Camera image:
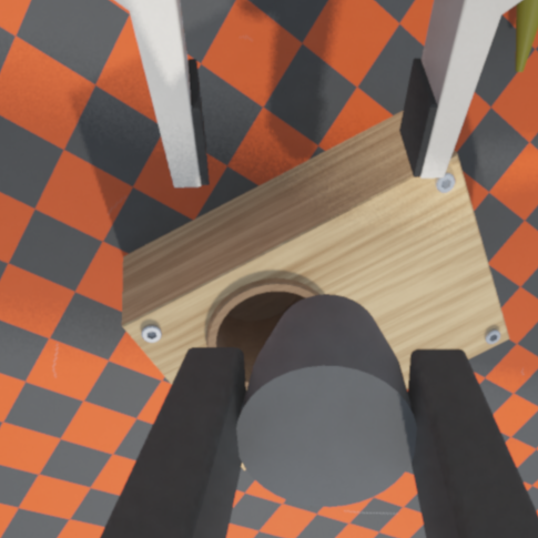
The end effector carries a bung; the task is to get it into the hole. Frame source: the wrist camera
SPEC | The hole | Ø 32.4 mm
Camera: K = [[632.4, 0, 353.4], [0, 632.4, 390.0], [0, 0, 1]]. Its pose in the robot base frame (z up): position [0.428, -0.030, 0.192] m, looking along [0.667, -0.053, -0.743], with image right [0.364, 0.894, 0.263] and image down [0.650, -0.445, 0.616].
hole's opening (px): [273, 340]
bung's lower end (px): [327, 341]
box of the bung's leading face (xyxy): [275, 294, 379, 384]
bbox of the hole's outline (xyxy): [216, 291, 328, 385]
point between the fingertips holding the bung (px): [327, 393]
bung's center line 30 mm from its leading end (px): [327, 420]
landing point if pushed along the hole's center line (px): [299, 274]
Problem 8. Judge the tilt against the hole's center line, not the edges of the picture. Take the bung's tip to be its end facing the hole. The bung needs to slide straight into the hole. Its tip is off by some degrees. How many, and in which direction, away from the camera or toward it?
8 degrees, away from the camera.
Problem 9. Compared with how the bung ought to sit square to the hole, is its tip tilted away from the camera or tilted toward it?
Away from the camera
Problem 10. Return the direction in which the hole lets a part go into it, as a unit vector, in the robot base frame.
[0.00, 0.00, -1.00]
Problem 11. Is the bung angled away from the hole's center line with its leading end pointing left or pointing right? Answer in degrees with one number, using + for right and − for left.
+12
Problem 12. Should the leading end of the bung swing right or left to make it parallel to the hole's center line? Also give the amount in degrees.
left, 12°
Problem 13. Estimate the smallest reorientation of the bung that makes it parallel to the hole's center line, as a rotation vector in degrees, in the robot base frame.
[-11, 10, 0]
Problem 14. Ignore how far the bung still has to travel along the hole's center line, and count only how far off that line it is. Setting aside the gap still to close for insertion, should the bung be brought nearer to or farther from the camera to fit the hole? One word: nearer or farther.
farther
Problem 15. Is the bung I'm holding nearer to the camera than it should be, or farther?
It's nearer than it should be.
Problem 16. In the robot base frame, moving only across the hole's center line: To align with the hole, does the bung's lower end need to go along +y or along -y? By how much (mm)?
-y, 15.7 mm
